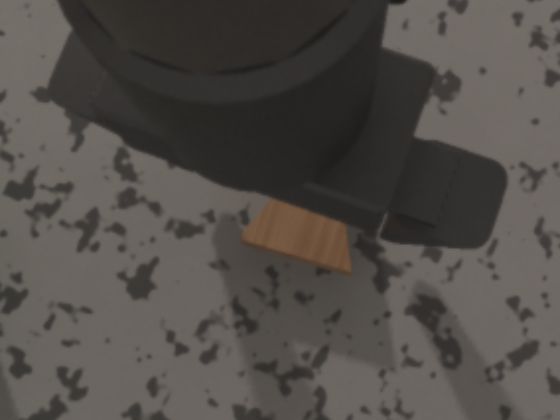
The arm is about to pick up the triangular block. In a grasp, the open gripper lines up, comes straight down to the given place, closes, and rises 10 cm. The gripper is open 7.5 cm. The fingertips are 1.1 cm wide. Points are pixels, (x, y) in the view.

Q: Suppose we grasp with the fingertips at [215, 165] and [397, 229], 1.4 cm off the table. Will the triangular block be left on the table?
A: No
